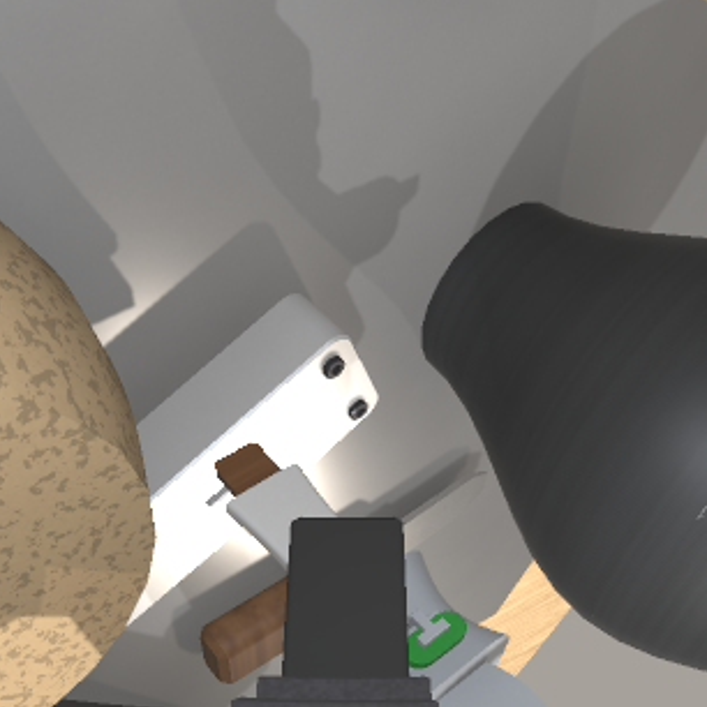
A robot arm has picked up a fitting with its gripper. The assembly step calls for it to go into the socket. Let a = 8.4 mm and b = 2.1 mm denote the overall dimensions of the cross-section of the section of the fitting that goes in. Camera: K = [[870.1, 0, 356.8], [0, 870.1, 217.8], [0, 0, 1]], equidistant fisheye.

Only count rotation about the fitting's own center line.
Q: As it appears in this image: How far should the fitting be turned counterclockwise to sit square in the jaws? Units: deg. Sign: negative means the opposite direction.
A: 0.2
